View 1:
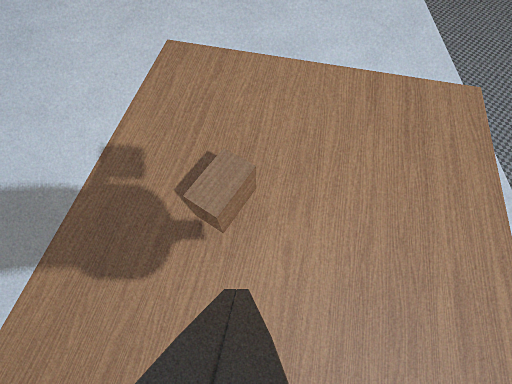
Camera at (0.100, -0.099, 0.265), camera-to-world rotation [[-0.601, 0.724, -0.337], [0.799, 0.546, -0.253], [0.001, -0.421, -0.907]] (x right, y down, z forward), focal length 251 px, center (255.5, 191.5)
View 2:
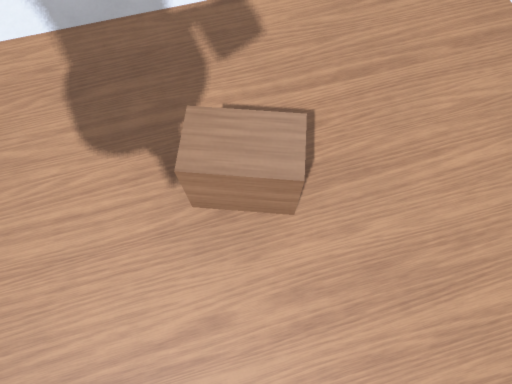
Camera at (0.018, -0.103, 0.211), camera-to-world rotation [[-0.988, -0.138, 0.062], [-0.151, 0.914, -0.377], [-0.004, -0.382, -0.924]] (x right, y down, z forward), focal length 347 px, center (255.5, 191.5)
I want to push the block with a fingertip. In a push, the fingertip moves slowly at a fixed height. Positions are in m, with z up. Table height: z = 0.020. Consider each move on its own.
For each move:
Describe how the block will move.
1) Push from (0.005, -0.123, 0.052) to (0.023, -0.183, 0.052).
It slides, and turns counterclockwise by about 20° (seen from above).
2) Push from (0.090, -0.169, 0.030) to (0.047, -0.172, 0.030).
It slides, and turns counterclockwise by about 20° (seen from above).
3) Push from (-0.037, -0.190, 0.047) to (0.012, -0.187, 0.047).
It slides along with almost no turn.
